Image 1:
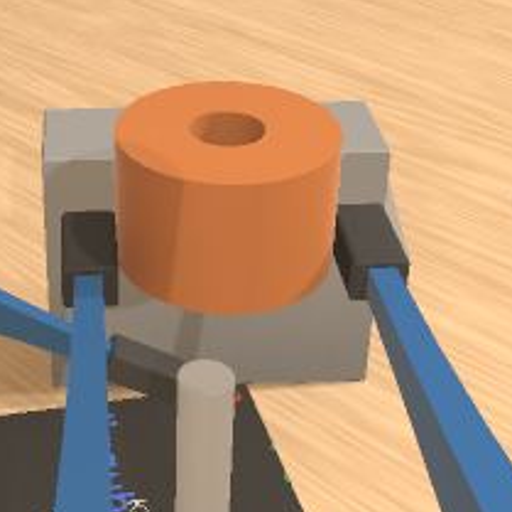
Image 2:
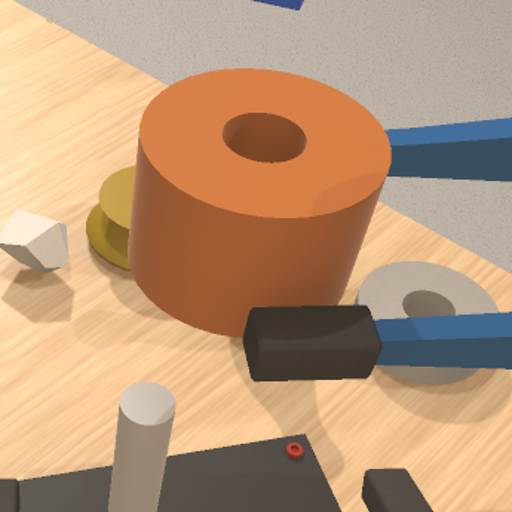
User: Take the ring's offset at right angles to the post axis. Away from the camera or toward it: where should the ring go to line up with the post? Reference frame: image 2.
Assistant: Toward it
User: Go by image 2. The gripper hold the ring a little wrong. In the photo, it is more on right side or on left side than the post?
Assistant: Right side
